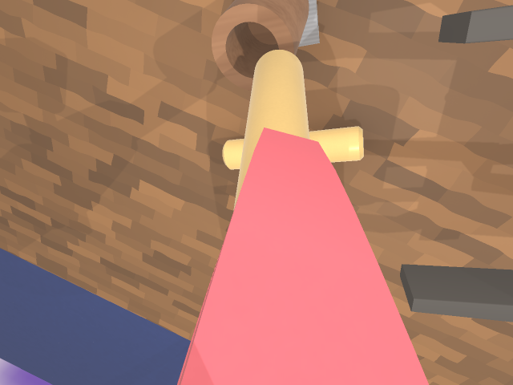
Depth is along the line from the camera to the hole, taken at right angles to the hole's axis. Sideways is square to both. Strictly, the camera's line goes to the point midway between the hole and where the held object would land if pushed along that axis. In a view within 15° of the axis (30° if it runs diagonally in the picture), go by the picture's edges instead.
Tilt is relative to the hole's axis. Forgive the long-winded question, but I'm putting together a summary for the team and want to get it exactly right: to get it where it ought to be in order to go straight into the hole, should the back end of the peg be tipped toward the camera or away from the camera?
Away
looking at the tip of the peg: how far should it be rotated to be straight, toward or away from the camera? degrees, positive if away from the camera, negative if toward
-5°
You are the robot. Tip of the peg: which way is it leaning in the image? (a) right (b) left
b
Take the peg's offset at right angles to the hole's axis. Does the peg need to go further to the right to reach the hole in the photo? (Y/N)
N
